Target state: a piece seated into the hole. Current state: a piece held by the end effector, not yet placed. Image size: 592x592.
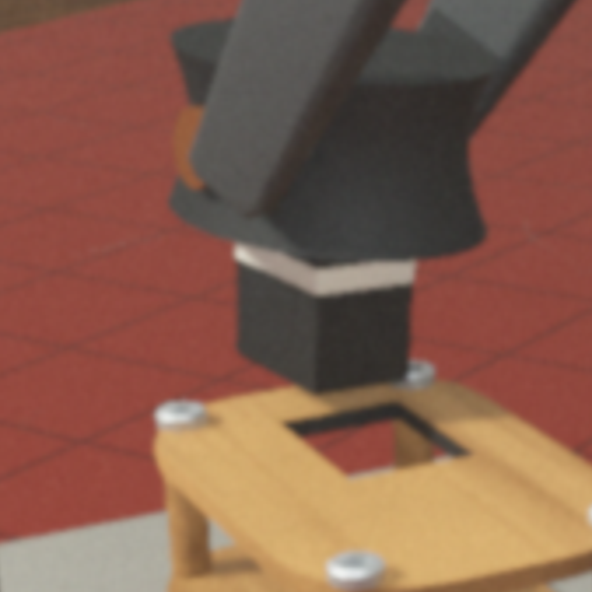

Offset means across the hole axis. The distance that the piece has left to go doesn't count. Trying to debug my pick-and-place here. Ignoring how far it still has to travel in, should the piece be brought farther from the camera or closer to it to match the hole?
Closer
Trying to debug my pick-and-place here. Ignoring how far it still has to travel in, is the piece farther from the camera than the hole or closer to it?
Farther
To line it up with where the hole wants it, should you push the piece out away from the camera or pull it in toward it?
Pull in
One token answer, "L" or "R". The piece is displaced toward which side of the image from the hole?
L
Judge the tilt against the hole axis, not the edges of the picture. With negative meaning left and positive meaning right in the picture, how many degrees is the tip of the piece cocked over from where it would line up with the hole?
-4°
